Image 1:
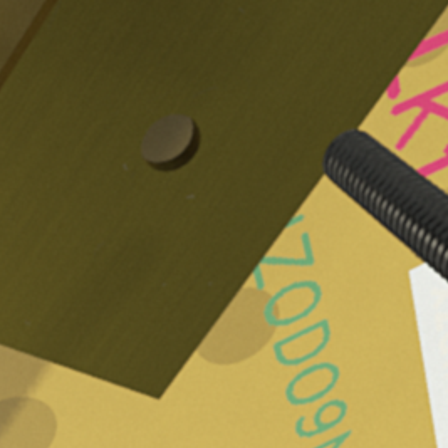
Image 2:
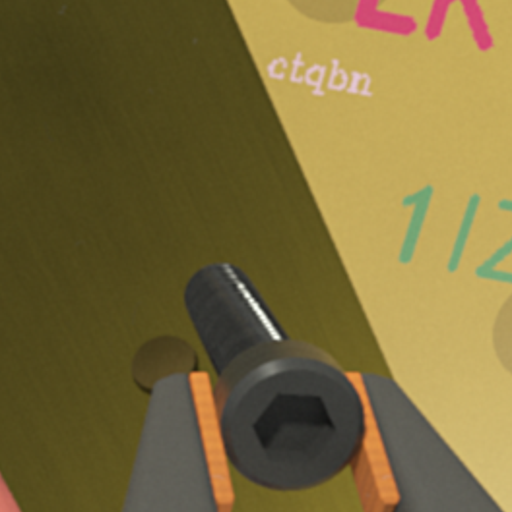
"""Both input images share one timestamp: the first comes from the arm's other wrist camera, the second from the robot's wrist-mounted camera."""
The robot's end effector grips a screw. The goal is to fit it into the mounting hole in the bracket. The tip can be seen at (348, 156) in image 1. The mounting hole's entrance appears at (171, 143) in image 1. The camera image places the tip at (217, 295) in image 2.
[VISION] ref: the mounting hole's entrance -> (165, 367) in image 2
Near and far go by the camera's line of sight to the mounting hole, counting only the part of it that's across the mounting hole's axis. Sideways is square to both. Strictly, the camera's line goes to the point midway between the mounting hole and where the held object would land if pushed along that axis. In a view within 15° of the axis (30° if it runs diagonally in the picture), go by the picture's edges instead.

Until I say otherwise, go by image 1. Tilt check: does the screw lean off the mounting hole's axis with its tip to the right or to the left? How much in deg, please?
left, 3°
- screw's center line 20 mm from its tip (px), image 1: (435, 227)
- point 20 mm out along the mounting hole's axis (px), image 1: (230, 214)
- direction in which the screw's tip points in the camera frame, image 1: [-0.40, -0.46, 0.79]
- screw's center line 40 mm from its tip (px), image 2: (288, 418)
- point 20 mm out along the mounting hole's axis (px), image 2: (191, 426)
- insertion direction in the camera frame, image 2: [0.02, -0.33, 0.94]
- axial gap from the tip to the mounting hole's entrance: 21.0 mm
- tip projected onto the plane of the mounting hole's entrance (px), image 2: (186, 245)
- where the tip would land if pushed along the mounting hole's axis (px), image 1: (275, 88)
